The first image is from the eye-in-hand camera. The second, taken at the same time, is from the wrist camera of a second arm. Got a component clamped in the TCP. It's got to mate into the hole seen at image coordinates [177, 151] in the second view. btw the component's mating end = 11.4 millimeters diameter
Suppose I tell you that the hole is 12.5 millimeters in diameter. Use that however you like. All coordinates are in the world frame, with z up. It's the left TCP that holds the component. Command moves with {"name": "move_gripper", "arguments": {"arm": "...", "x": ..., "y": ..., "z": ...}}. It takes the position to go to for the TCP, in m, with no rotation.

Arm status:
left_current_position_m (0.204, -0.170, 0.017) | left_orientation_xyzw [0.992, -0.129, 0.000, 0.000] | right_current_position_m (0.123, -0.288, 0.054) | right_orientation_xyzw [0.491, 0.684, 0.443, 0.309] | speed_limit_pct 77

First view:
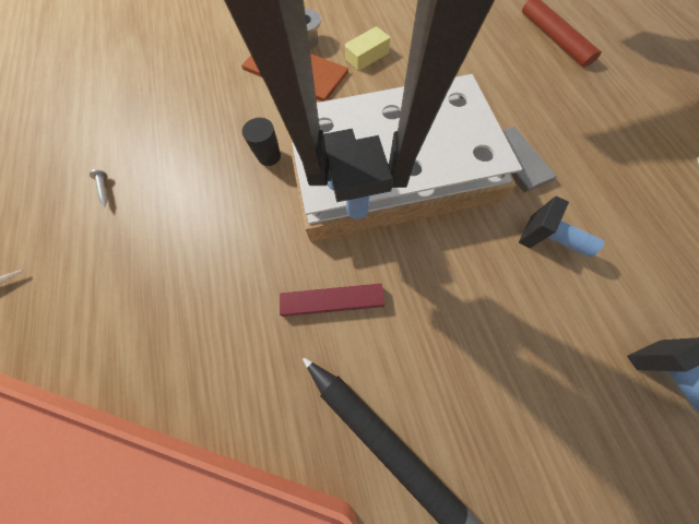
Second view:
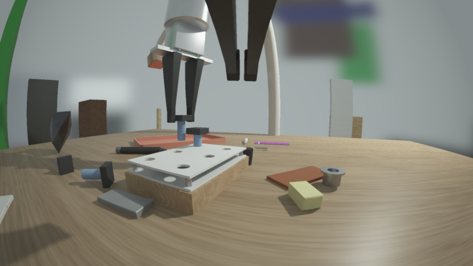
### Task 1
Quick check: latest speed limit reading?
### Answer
77%
